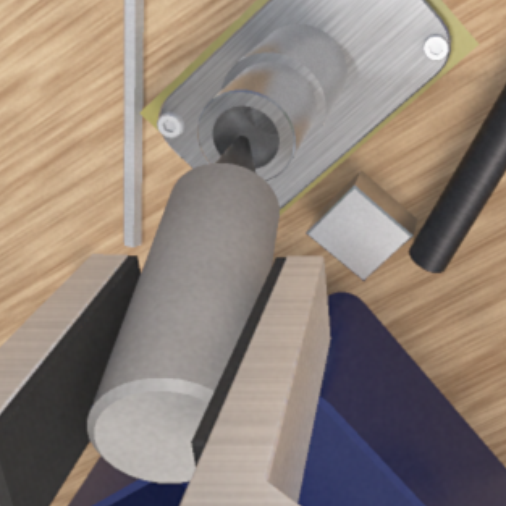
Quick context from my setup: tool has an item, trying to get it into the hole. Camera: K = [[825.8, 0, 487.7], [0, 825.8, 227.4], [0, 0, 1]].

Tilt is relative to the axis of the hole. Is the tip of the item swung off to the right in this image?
No.
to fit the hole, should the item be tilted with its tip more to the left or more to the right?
right
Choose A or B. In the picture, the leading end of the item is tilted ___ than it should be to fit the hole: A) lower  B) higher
B
